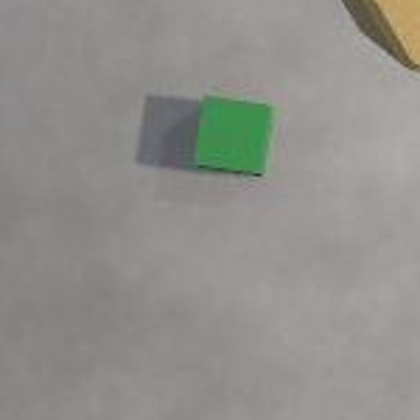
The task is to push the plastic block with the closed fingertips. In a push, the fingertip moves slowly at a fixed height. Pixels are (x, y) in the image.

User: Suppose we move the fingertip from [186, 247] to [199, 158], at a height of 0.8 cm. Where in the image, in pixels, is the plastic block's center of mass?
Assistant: [234, 136]

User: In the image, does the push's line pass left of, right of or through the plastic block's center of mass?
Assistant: Left of it

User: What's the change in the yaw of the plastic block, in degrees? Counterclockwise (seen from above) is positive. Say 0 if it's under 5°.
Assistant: -22
